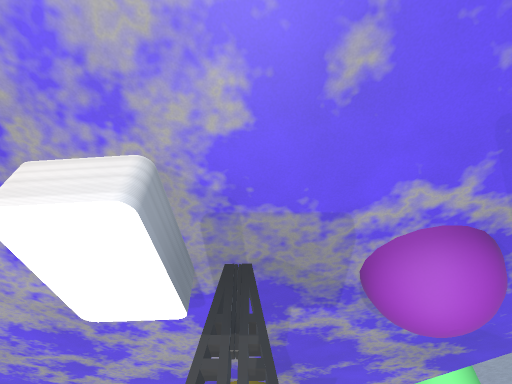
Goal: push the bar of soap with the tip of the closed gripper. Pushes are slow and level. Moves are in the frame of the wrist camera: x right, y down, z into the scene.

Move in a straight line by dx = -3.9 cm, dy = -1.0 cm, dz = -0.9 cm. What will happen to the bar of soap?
It slides along with almost no turn.
